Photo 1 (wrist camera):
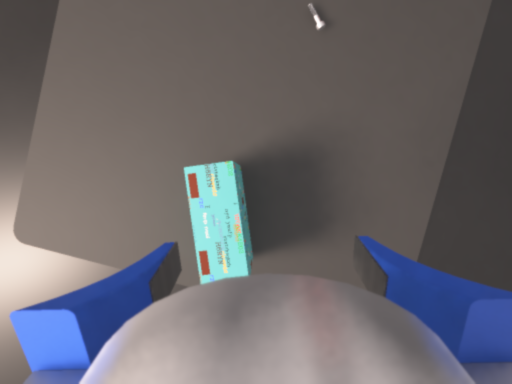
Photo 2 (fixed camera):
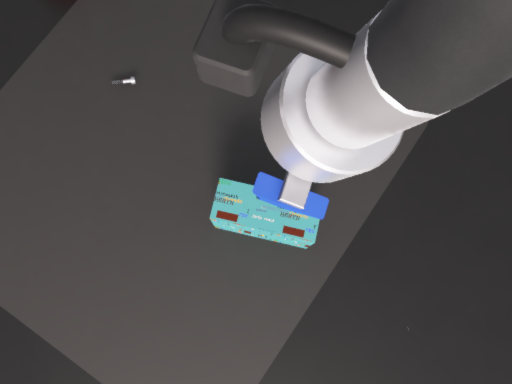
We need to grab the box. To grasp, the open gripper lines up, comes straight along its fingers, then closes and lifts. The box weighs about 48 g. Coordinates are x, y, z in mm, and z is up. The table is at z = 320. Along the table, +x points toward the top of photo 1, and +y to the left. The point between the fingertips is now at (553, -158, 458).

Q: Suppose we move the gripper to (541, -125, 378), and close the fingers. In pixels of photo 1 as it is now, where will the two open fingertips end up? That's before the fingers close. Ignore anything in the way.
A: (169, 239) and (266, 235)

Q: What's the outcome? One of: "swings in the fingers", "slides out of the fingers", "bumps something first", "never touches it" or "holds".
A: holds

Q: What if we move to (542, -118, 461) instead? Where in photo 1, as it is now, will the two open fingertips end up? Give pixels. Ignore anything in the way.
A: (78, 283) and (252, 279)

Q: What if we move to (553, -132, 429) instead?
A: (147, 239) and (281, 235)

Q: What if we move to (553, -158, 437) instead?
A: (193, 243) and (338, 238)
